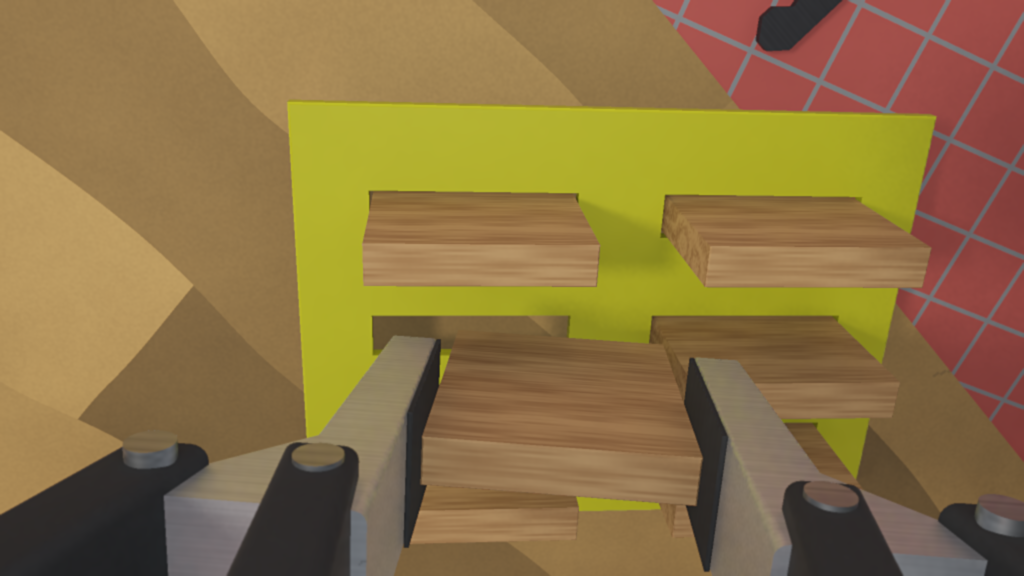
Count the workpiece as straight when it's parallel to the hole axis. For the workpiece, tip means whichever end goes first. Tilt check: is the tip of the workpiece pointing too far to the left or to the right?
right

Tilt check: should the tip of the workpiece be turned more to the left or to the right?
left

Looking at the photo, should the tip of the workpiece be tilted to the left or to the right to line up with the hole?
To the left.

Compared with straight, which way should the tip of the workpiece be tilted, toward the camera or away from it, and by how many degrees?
Toward the camera, 8°

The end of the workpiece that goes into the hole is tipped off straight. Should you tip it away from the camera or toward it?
toward

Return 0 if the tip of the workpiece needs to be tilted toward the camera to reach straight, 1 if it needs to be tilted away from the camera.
0

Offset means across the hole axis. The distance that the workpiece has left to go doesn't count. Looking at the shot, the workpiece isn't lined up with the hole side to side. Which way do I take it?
Left
